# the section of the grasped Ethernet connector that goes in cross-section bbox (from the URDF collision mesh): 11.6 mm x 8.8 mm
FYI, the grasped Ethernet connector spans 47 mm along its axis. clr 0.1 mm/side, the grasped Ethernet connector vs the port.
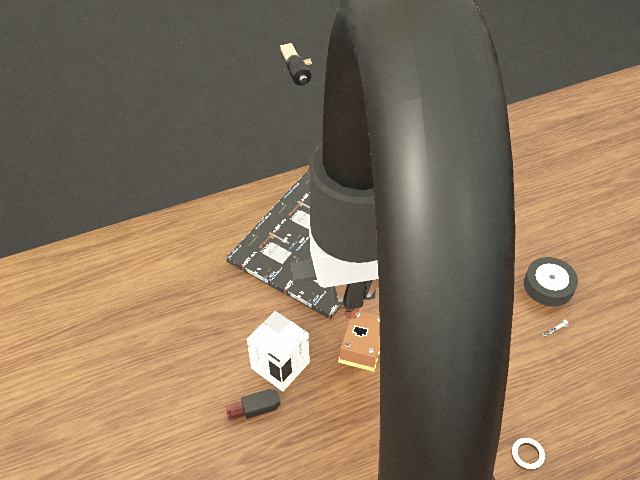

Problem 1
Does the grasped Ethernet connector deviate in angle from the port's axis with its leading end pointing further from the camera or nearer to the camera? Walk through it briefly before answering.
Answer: If it were straight, the grasped Ethernet connector would be seen about 37° from end-on
It's seen about 42° from end-on
Its back end leans 42 - 37 = 5° further from the camera, so its leading end points nearer to the camera
=> nearer
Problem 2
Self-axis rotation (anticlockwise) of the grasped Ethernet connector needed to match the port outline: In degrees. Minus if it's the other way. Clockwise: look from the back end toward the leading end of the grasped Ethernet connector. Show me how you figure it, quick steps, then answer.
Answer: Across its leading end, its midline runs from [345, 316] to [357, 313]
Matched to the port, that would run from [345, 313] to [357, 316]
So it's rolled about 36° anticlockwise
=> -36
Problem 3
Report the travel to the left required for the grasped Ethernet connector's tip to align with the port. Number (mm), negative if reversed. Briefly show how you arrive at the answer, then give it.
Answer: Leading end at [351, 314], port at [360, 330]
Gap along the axis ≈ 21.9 mm
Pushed straight in, it lands at [350, 329]
Its miss has a component of 10.3 px to the left
Scale that way ≈ 1.09 px/mm
Offset = 10.3 / 1.09 = 9.4 mm
=> -9.4
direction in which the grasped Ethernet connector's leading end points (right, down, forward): [-0.04, 0.74, 0.67]
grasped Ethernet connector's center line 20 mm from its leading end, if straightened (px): [352, 301]
